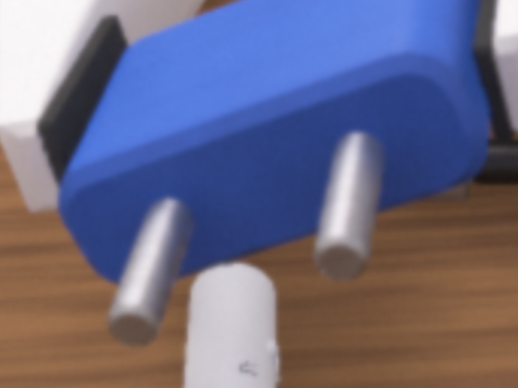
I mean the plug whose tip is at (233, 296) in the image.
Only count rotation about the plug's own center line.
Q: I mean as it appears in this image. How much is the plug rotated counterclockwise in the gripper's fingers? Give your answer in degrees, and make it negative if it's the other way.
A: 10

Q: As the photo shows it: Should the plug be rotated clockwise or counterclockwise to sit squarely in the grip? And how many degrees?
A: clockwise, 10 degrees

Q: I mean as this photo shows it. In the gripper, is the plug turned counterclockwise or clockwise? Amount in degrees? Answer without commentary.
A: counterclockwise, 10 degrees
